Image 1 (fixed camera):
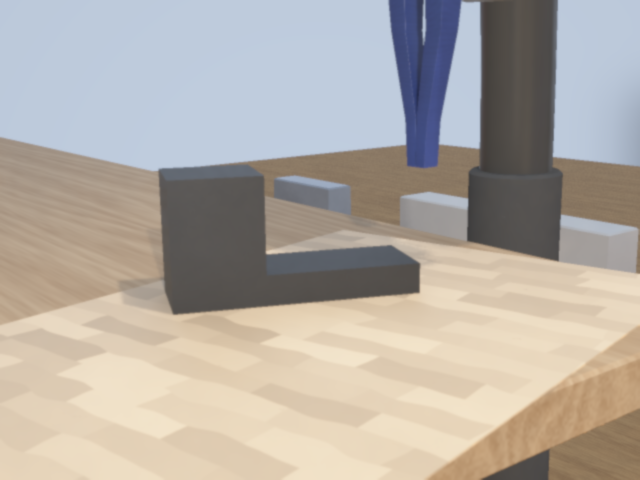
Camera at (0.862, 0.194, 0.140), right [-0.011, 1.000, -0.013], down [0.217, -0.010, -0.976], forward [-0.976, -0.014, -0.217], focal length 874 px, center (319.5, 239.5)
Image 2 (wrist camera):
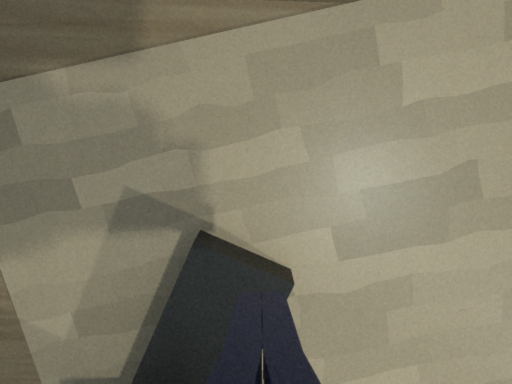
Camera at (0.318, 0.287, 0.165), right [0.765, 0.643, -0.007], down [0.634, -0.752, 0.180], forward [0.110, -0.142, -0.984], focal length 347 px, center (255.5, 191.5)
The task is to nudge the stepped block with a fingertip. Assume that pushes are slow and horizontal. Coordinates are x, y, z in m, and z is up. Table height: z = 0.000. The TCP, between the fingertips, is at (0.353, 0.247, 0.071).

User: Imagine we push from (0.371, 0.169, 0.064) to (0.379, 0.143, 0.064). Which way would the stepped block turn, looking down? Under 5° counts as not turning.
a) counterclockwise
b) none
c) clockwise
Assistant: b
